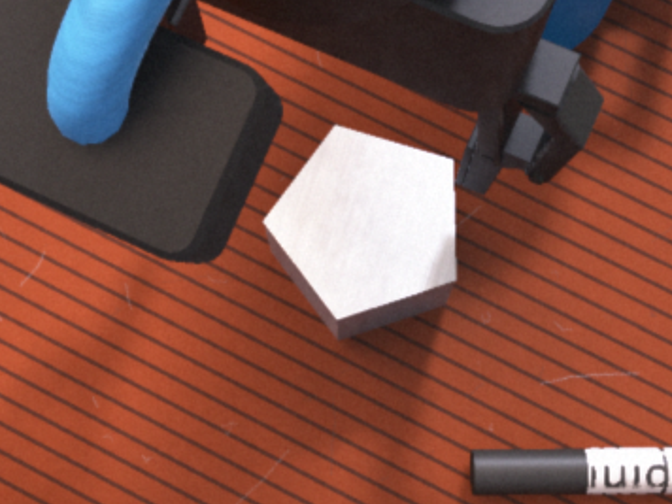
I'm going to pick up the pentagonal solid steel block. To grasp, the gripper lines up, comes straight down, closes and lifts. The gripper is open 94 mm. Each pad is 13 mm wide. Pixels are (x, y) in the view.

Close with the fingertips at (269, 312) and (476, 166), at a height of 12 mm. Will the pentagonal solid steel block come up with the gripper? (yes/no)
yes
